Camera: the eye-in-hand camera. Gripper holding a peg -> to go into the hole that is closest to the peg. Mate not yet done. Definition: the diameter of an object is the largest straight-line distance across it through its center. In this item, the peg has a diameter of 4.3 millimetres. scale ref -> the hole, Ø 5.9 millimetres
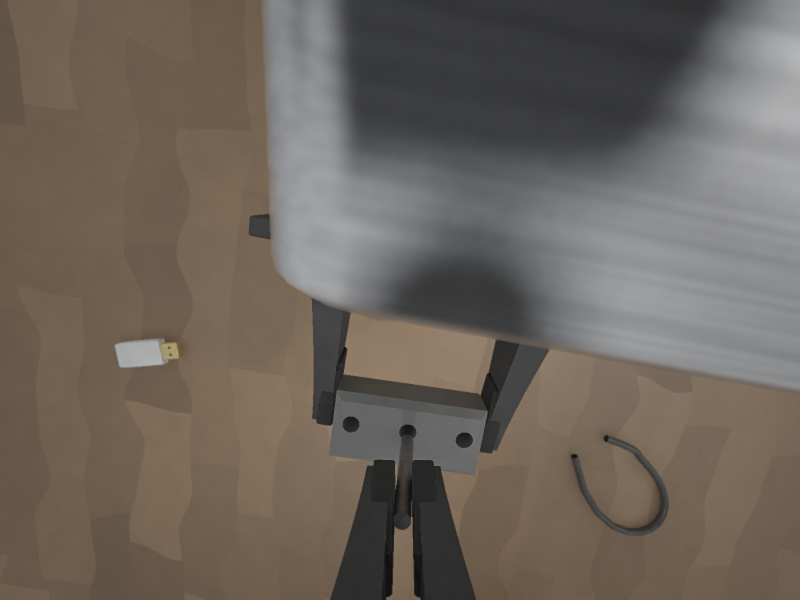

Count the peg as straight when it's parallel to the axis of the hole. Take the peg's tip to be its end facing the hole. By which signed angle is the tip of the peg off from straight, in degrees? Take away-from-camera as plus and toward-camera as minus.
+4°
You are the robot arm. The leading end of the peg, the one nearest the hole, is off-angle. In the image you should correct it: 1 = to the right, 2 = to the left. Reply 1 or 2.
2
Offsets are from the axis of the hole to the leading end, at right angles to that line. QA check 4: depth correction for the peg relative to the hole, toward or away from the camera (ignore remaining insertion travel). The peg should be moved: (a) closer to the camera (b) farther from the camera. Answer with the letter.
a
